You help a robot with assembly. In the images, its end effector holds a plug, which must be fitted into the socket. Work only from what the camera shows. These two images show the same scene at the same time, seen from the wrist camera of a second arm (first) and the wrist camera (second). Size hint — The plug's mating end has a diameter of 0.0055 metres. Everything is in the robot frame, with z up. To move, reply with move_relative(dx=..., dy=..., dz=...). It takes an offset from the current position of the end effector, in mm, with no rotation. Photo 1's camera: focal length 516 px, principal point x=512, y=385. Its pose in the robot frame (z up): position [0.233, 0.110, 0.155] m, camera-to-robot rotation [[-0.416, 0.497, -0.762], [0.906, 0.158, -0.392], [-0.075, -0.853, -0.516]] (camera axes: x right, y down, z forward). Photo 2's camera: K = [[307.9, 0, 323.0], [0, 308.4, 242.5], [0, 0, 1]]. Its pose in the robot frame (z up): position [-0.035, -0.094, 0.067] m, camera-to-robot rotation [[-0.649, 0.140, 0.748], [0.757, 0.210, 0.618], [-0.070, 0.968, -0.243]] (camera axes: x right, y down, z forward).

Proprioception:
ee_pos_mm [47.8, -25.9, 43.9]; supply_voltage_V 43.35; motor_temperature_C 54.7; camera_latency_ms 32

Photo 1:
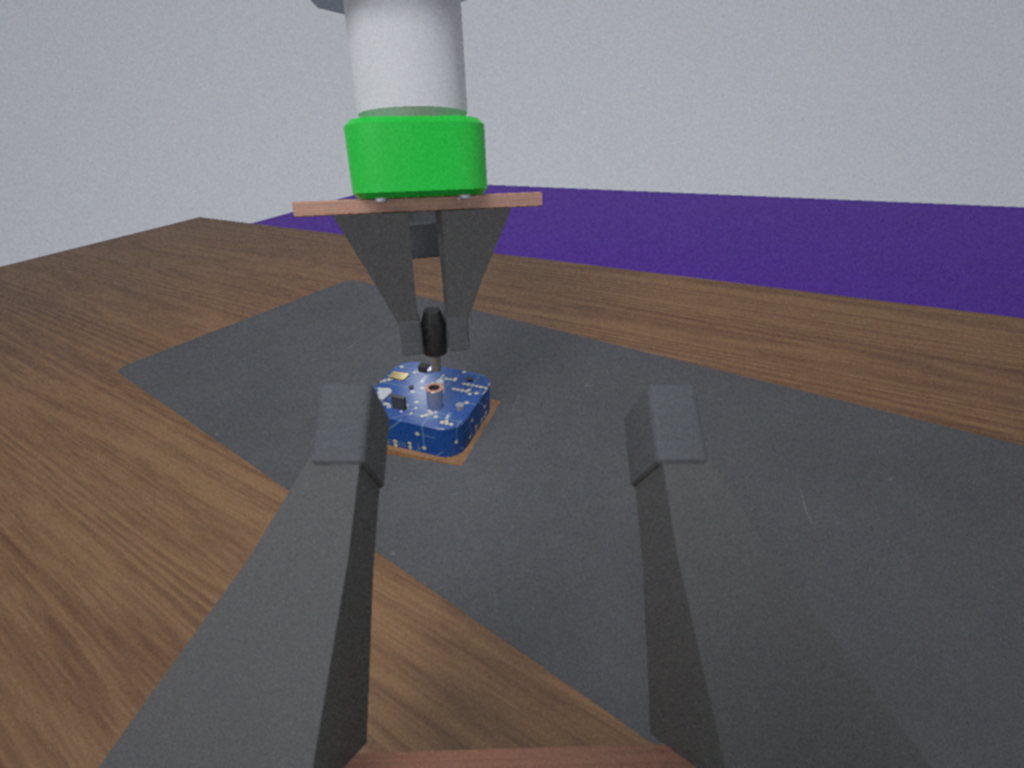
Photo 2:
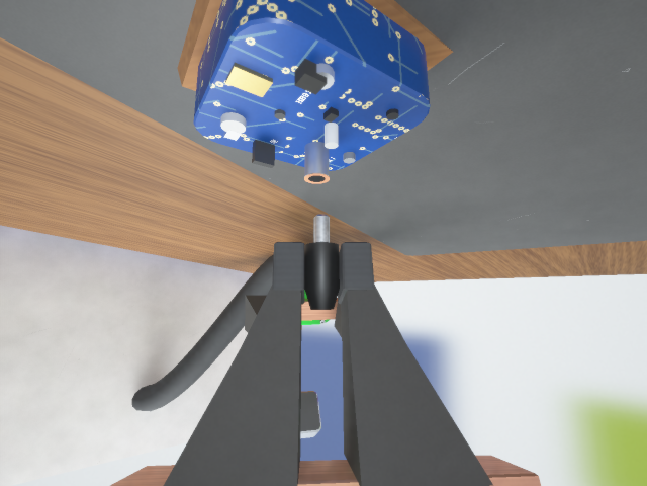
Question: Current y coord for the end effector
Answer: -25.9
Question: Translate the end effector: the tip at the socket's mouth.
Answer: move_relative(dx=-1.7, dy=-4.8, dz=-12.0)
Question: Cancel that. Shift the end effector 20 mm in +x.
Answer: move_relative(dx=20.0, dy=0.0, dz=0.0)
